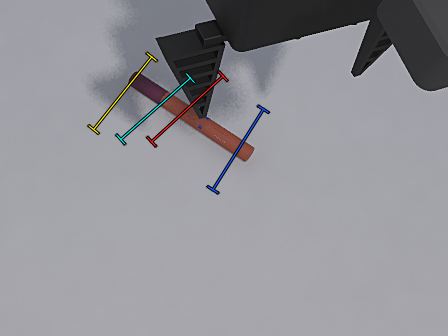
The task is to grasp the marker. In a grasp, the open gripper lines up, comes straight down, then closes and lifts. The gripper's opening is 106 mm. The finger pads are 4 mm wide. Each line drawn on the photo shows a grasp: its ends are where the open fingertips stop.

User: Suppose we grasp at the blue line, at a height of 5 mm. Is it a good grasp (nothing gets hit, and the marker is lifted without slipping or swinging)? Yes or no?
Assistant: Yes
